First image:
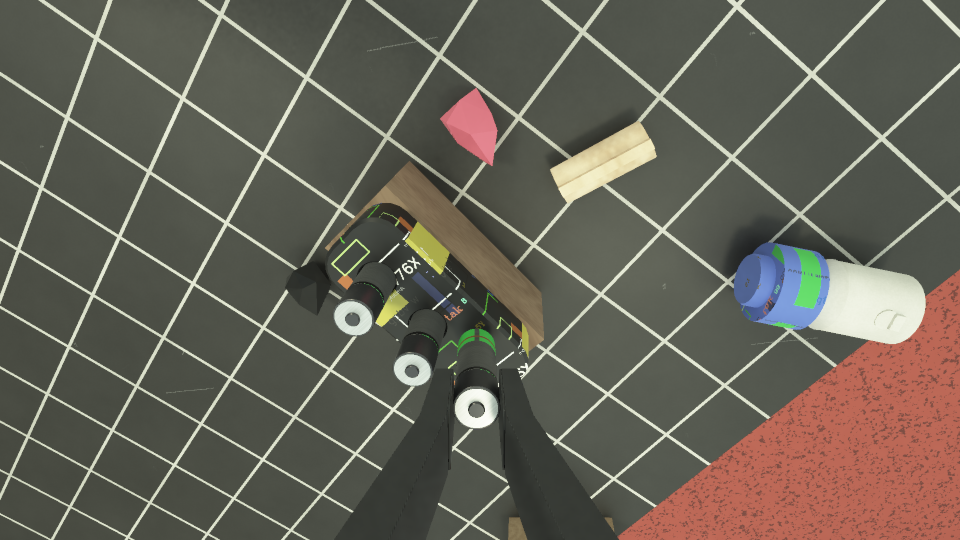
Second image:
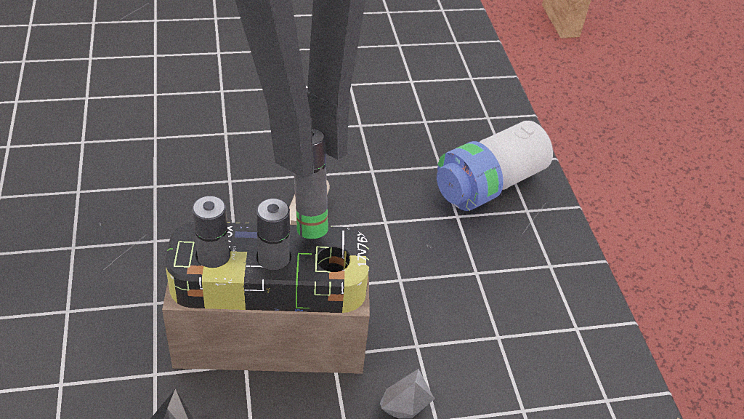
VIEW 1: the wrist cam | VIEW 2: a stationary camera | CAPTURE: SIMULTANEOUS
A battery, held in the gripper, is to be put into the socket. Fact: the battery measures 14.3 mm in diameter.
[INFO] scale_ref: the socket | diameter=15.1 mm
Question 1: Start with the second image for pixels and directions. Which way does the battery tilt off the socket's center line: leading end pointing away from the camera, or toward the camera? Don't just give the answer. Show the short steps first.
If it were straight, the battery would be seen about 43° from end-on
It's seen about 53° from end-on
Its rear end leans 53 - 43 = 10° away from the camera, so its leading end points toward the camera
So: toward
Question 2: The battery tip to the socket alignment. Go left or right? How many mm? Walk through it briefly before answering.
Leading end at (312, 229), socket at (333, 258)
Gap along the axis ≈ 6.3 mm
Pushed straight in, it lands at (312, 239)
Its miss has a component of 22.4 px left
Scale that way ≈ 2.17 px/mm
Offset = 22.4 / 2.17 = 10.3 mm
So: right, 10.3 mm
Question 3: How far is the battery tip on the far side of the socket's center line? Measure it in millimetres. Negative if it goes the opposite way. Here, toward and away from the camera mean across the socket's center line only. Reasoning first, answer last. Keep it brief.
The second image: leading end at (312, 229), socket at (333, 258)
The first image: leading end at (476, 345), socket at (475, 369)
Let g be the gap along the axis, d the offset away from the second image's camera, and s the offset to the right in the second image
s ≈ -10.3 mm
In the second image it looks 12.7 mm out along the axis: 0.65 g + 0.76 d + 0.02 s = 12.7
In the first image it looks -9.2 mm out along the axis: 0.56 g - 0.65 d + 0.52 s = -9.2
Solving: g = 6.4 mm, d = 11.5 mm
So: 11.5
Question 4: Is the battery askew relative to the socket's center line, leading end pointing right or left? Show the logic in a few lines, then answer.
Leading end at (312, 229)
20 mm back along its center line: (311, 194)
If it were straight, that would be at (313, 199)
The difference has a component of 2.8 px left
At about 2.25 px/mm, that's 2.8 / 2.25 = 1.2 mm
Its rear end leans asin(1.2 / 20) = 3° that way, so its leading end points right
So: right
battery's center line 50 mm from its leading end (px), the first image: (476, 408)
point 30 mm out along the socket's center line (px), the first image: (467, 417)
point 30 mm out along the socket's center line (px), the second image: (336, 213)
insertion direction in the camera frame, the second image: [-0.07, 0.69, 0.72]
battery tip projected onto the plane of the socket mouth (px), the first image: (477, 337)
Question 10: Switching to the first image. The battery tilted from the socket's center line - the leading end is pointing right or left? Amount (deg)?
left, 3 degrees
